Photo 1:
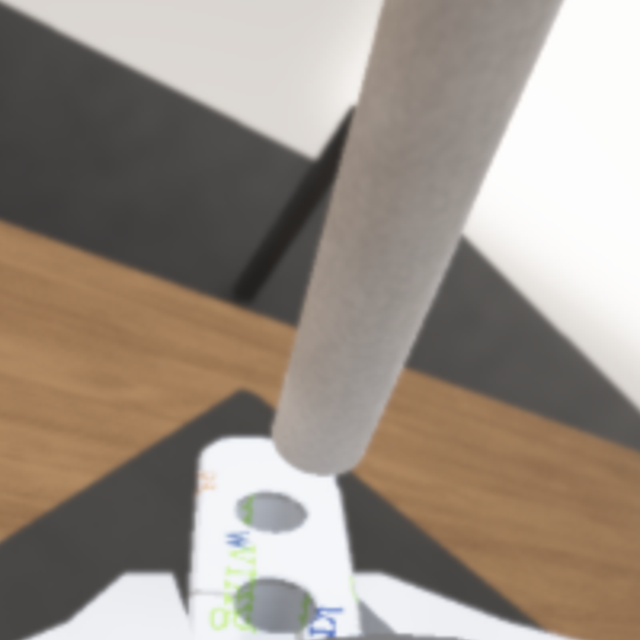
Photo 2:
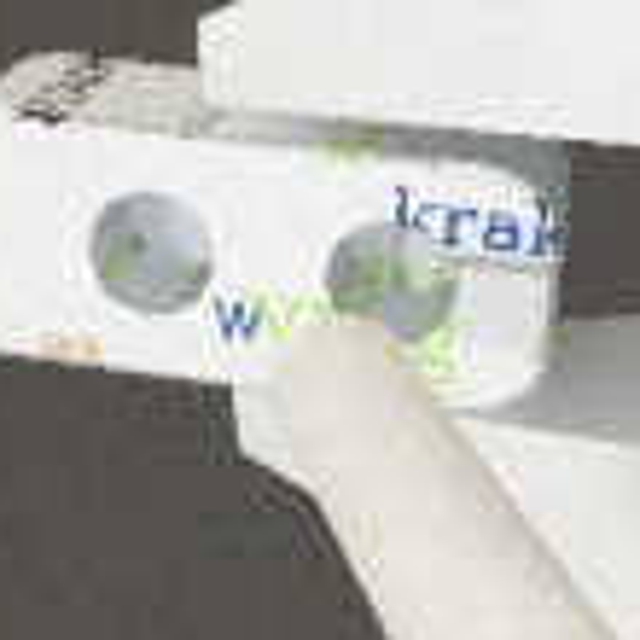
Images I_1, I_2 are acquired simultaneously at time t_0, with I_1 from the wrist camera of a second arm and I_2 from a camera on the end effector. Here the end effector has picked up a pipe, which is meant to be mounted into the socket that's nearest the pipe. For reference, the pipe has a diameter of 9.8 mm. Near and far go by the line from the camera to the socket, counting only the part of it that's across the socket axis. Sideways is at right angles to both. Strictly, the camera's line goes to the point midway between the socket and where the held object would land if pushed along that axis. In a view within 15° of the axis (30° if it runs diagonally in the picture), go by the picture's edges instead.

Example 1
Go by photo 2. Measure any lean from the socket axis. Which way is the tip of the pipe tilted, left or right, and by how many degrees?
Left, 20 degrees

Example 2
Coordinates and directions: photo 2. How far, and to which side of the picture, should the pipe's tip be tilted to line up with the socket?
20° to the right

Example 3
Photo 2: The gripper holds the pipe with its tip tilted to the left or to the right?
The tip is tilted to the left.

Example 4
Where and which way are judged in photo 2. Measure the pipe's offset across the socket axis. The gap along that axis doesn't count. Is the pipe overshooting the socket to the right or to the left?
left

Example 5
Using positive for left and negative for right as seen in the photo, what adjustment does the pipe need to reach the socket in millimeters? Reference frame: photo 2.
-1 mm

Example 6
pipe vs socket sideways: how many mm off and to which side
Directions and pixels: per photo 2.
1 mm, left

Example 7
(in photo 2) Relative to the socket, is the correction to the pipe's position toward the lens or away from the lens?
Away from the lens

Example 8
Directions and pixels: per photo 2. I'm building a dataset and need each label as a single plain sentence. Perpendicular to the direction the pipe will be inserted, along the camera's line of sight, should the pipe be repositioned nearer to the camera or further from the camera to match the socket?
It should be repositioned further from the camera.
